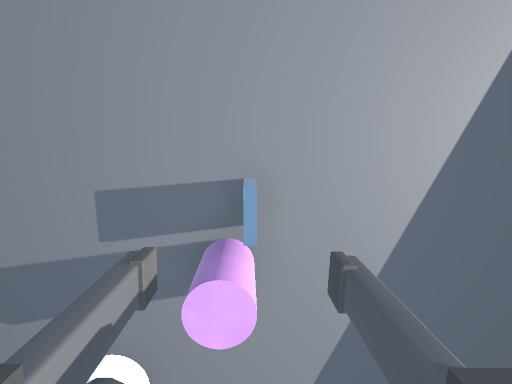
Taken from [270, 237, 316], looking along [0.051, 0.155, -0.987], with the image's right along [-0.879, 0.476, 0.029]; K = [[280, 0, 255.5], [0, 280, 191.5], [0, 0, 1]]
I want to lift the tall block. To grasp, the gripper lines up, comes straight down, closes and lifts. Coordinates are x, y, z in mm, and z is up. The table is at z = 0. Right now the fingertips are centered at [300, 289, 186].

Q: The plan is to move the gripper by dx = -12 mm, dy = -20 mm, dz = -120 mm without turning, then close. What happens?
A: It's held firmly, and lifts cleanly.

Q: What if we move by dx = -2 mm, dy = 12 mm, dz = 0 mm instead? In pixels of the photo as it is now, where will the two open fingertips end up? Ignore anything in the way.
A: [174, 287] and [343, 290]

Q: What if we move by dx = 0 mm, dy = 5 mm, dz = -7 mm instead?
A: [167, 271] and [329, 274]

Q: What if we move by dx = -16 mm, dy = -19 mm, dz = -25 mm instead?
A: [177, 209] and [326, 213]

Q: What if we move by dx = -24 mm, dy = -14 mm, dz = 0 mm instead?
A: [184, 220] and [359, 225]

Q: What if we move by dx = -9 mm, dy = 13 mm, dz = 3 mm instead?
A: [186, 285] and [359, 288]

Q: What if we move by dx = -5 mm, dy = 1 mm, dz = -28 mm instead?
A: [180, 246] and [323, 249]

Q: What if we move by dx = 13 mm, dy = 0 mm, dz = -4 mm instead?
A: [137, 277] and [304, 280]
